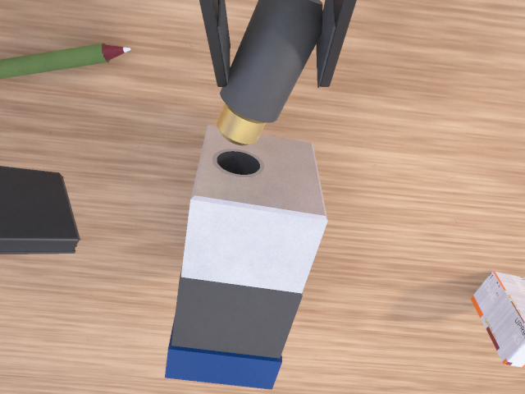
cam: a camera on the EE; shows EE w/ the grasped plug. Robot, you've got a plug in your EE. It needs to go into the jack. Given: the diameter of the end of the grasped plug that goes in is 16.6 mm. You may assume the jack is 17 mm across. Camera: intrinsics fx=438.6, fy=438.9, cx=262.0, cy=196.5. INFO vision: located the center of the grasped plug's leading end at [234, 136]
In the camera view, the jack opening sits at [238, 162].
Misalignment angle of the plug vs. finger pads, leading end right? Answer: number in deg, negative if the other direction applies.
-24
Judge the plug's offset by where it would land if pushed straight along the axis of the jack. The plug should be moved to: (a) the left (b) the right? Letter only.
b
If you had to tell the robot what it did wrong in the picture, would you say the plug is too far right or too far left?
I'd say it's too far left.
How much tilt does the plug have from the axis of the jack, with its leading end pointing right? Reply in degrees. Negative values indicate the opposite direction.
-13
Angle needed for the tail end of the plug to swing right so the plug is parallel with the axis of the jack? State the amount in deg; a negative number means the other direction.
-13
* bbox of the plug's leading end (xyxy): [220, 127, 248, 145]
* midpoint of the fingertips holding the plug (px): [273, 65]
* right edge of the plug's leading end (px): [248, 142]
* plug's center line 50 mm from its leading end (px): [294, 7]
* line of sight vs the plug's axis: 64 degrees
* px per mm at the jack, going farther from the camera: 1.3
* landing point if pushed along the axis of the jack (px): [230, 158]
